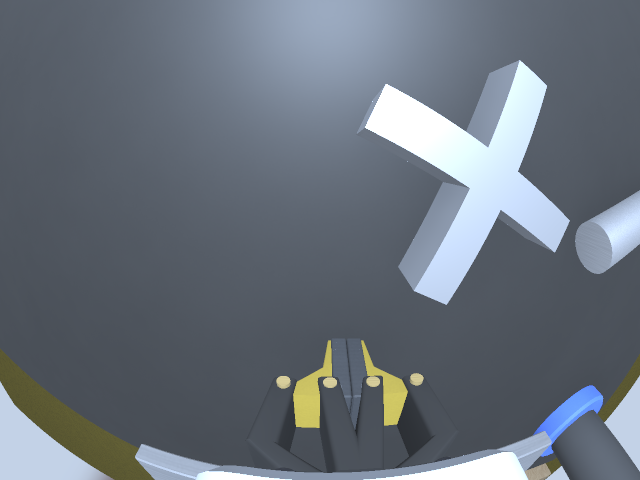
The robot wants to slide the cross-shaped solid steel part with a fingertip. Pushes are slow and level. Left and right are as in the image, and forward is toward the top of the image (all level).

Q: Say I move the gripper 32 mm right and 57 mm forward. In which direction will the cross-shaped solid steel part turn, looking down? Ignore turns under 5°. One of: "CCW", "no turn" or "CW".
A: no turn

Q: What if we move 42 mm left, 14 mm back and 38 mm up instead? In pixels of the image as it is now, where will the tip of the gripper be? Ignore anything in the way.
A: (230, 443)
